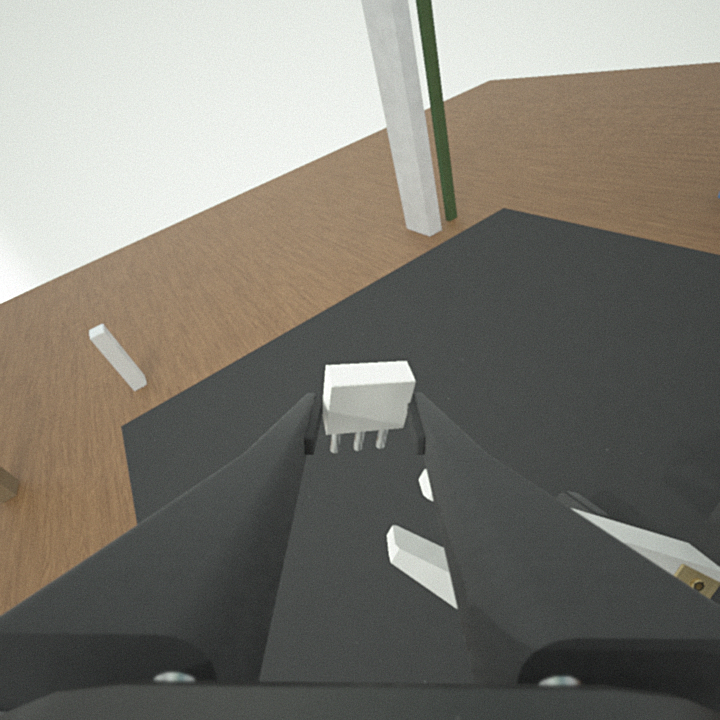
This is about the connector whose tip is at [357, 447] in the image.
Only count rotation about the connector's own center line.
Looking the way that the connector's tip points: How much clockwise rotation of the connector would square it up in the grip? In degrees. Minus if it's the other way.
12

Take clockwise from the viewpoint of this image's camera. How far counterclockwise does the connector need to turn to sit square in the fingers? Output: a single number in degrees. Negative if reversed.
-12

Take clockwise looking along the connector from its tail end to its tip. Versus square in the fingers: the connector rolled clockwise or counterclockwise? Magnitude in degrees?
12 degrees counterclockwise
